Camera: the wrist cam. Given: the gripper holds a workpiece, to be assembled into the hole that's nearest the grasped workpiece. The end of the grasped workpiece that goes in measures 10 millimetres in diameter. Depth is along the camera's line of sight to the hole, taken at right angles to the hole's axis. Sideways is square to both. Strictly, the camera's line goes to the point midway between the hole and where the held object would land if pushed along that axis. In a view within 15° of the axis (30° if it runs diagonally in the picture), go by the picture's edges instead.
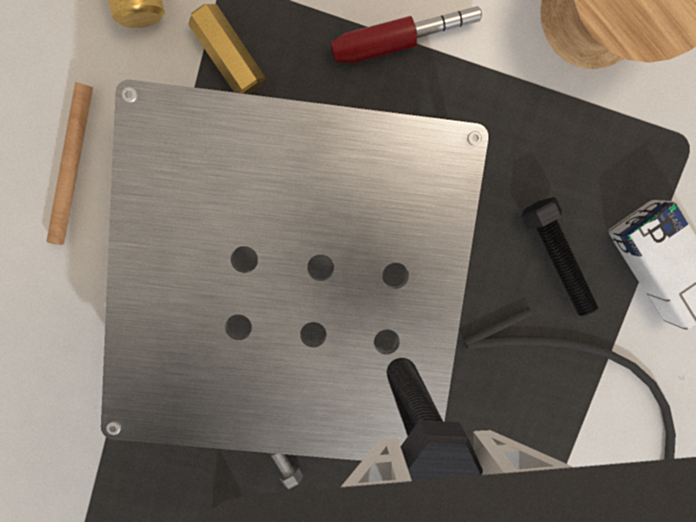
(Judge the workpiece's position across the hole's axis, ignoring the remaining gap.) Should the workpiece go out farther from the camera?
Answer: Yes
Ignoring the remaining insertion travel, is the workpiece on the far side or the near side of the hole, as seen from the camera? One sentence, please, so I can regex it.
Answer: It is on the near side.
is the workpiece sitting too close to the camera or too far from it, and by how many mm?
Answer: too close to the camera, 3.5 mm
